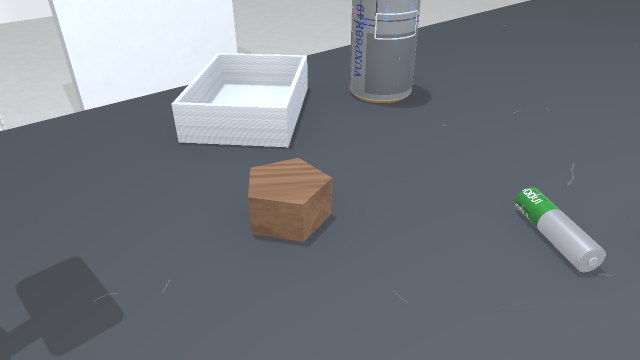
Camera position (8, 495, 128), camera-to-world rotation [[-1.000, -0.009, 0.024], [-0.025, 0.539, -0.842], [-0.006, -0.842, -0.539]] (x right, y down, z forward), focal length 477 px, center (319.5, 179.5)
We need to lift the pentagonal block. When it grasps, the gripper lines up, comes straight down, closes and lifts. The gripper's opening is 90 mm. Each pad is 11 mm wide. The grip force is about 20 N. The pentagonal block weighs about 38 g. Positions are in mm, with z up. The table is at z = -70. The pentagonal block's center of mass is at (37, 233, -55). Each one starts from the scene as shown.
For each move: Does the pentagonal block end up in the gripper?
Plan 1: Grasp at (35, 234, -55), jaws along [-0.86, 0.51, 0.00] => Yes
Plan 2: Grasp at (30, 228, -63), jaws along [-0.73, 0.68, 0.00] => Yes
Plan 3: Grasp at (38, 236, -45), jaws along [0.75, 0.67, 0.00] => Yes
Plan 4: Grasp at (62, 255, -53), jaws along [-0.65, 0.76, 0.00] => No
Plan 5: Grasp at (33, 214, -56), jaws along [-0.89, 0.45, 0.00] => Yes
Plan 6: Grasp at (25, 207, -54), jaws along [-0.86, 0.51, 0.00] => No
